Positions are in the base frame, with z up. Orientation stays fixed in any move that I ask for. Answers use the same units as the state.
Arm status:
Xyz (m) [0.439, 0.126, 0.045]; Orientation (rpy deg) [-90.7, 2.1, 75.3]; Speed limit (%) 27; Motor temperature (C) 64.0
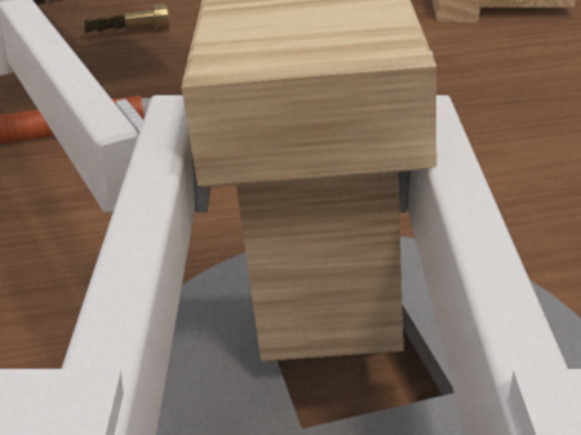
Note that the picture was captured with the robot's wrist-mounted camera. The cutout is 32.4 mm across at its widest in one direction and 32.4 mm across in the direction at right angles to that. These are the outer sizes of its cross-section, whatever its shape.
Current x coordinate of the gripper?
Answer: 0.439

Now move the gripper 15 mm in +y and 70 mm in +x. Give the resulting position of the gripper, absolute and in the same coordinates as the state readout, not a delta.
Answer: [0.509, 0.141, 0.045]

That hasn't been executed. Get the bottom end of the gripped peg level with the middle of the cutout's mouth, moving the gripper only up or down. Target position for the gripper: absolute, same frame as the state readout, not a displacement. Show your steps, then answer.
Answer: Now at [0.439, 0.126, 0.045]
Move by [0.000, 0.000, -0.009]
x: 0.439 + 0.000 = 0.439
y: 0.126 + 0.000 = 0.126
z: 0.045 - 0.009 = 0.036
Answer: [0.439, 0.126, 0.036]
